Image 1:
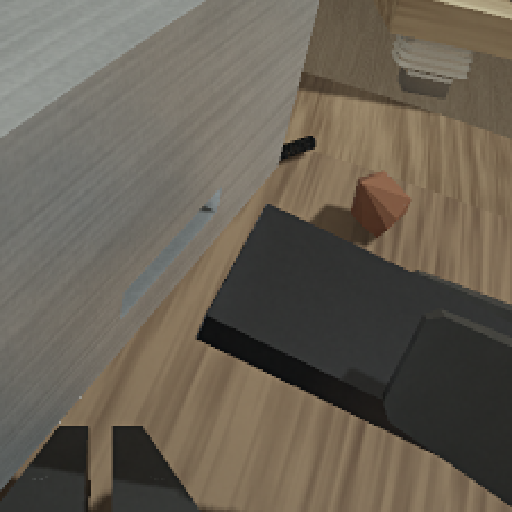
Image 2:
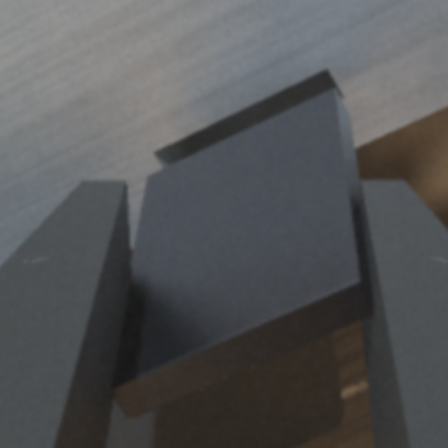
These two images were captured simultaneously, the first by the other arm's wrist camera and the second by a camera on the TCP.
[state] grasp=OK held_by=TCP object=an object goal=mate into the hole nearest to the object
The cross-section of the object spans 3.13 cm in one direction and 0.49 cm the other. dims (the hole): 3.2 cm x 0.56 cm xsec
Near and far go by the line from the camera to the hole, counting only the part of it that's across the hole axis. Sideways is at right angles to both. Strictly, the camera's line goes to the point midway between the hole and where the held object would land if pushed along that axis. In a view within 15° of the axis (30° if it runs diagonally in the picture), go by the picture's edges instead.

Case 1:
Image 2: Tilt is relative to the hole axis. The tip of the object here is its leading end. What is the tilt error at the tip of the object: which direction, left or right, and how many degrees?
Left, 8.9°

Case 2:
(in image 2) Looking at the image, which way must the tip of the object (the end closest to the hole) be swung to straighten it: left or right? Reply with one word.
right

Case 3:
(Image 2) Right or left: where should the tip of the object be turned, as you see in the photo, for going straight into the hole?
right

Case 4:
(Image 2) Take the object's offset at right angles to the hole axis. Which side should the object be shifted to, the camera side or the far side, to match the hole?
The far side, 2 mm.

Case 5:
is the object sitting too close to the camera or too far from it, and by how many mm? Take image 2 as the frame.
too close to the camera, 2 mm

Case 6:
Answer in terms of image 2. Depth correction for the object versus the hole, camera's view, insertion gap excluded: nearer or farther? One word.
farther

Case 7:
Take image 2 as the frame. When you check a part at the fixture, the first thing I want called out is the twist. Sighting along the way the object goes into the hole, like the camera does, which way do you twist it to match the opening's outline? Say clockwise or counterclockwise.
counterclockwise

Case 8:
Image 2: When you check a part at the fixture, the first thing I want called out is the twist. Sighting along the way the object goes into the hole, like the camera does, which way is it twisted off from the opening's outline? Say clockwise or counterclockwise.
clockwise

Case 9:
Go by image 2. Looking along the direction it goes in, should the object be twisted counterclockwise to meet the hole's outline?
Yes.

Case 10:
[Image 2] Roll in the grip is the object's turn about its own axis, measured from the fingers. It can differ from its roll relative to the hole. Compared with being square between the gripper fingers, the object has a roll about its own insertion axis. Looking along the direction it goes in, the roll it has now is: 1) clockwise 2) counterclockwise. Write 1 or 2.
2

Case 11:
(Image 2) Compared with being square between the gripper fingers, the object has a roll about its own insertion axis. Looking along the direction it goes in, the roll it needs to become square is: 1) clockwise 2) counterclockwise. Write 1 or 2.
1

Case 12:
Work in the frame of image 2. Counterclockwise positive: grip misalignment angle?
+27.6°

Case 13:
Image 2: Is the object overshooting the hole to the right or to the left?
right

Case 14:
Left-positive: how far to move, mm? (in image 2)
1 mm

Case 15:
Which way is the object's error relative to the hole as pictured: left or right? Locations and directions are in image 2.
Right
